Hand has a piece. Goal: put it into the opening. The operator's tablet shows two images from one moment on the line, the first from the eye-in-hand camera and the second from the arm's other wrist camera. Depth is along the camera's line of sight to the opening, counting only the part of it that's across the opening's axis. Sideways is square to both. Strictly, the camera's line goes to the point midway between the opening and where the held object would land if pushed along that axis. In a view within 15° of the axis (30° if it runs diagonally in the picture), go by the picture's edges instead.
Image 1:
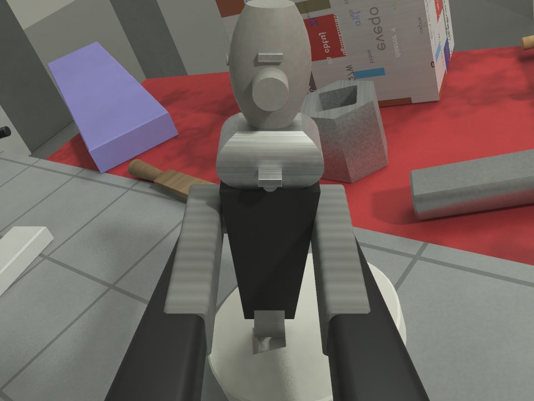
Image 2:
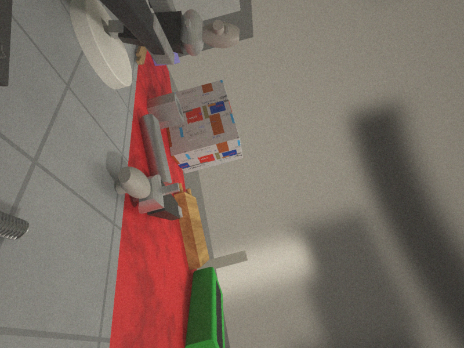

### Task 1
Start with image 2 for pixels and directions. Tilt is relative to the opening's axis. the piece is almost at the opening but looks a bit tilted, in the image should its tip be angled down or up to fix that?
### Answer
its tip should be angled down.

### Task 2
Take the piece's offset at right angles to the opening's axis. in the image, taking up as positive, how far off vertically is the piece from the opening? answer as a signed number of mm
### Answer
-1.3 mm
